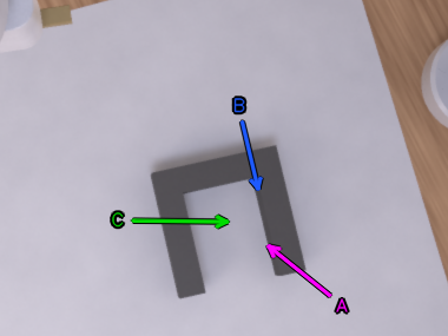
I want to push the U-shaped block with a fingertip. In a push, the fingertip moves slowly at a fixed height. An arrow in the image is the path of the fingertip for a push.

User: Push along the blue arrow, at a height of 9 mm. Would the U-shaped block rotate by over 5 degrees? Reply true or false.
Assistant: true

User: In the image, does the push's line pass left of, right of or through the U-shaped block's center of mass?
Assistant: Right of it

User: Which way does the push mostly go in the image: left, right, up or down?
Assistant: down
